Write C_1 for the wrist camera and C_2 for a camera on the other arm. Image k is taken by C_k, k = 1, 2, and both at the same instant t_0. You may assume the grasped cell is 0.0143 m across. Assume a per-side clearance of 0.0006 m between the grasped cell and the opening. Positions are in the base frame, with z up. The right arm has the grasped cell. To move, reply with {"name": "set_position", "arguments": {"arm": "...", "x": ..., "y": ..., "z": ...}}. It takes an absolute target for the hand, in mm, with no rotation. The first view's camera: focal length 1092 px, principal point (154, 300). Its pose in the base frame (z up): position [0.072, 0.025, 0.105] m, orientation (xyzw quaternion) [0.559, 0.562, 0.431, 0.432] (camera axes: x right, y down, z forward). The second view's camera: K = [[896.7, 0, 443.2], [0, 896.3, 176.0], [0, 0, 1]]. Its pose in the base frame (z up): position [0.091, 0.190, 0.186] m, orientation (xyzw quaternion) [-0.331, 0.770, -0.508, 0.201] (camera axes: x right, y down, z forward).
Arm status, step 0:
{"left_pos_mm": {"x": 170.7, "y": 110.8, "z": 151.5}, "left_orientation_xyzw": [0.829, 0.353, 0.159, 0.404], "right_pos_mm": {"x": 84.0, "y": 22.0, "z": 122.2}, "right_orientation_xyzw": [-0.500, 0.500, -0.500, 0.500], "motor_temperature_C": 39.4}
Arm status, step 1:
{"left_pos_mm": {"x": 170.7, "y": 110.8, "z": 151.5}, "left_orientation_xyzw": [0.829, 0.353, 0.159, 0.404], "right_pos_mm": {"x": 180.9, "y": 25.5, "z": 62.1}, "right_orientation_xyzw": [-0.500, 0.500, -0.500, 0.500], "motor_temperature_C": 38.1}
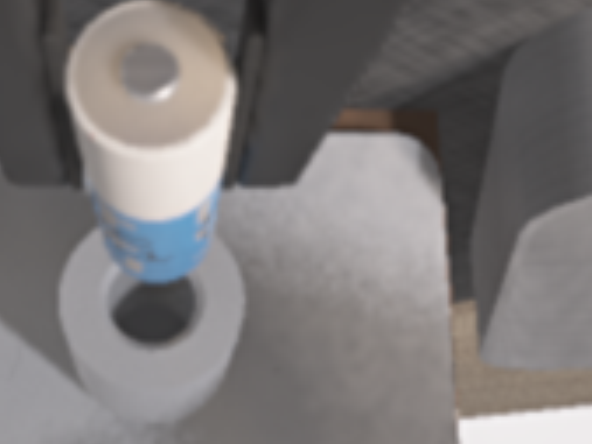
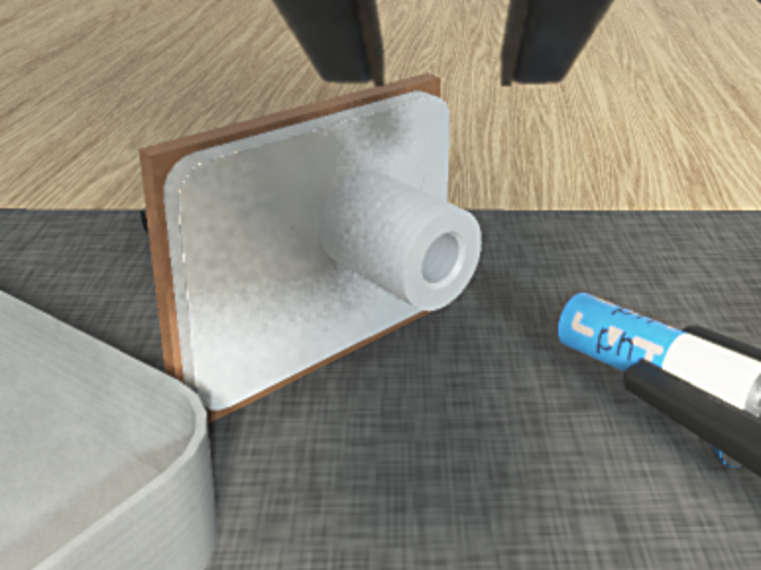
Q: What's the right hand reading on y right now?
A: 25.5
